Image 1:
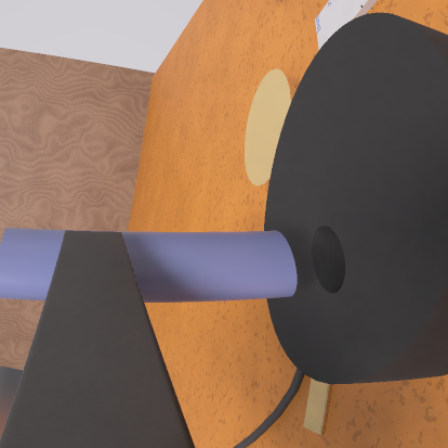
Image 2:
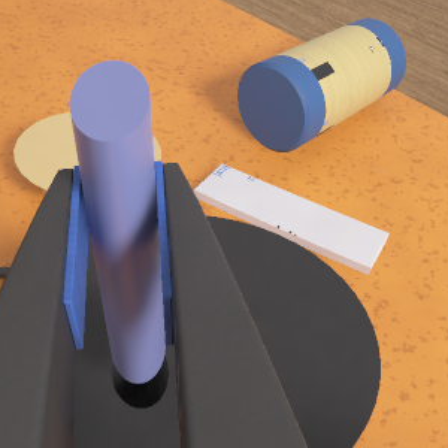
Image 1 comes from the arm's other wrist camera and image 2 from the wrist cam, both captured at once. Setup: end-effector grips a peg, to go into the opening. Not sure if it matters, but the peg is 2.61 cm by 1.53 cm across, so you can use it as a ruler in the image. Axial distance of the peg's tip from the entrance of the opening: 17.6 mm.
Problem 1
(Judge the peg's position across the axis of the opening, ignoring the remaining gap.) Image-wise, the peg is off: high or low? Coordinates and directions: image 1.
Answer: Low
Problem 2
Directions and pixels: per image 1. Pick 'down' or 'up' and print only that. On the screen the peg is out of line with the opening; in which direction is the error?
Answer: down
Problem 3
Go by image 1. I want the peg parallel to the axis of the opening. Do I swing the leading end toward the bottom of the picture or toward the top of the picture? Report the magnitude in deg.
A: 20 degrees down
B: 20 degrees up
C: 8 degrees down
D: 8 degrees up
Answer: C
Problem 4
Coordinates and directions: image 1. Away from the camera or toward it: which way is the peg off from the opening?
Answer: toward
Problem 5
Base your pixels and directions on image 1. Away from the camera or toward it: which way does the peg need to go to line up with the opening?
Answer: away
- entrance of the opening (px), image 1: [327, 258]
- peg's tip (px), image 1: [282, 262]
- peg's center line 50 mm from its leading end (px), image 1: [125, 265]
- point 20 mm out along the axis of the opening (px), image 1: [275, 252]
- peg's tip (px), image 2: [138, 343]
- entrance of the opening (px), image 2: [139, 370]
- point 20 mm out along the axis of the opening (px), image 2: [143, 331]
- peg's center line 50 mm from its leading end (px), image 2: [124, 227]
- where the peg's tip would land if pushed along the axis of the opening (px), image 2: [134, 377]
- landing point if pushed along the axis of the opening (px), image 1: [327, 266]
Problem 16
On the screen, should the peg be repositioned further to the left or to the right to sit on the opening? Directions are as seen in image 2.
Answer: It should be repositioned further to the right.
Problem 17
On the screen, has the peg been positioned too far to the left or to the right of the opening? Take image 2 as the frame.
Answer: It has been positioned too far to the left.
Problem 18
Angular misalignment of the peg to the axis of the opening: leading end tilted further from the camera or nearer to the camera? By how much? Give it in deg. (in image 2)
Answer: further, 5 degrees
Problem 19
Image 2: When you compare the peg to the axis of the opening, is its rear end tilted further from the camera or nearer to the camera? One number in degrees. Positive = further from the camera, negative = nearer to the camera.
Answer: -5
